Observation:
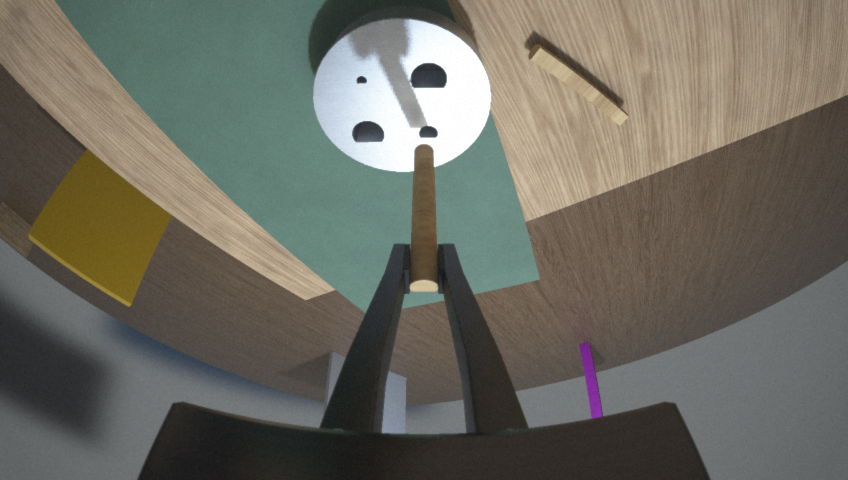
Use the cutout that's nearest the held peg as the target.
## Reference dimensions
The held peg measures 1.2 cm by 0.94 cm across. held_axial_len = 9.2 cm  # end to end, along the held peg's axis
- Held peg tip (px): [423, 151]
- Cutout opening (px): [428, 133]
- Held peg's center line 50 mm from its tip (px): [423, 213]
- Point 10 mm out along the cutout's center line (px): [428, 142]
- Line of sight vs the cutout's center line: 34°
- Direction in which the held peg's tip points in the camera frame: [0.00, -0.79, 0.61]
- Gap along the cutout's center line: 15.3 mm
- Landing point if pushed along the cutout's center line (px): [423, 137]
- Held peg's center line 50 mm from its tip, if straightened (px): [423, 213]

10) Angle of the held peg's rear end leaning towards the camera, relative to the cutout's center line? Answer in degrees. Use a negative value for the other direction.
0

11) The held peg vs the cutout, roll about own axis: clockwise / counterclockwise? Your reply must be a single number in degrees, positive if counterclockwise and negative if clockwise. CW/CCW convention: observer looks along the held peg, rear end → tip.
0

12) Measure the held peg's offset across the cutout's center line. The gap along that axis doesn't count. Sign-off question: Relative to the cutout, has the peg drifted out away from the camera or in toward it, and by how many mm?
Out away from the camera, 2.7 mm

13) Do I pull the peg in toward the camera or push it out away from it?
Pull it in toward the camera, 2.7 mm.
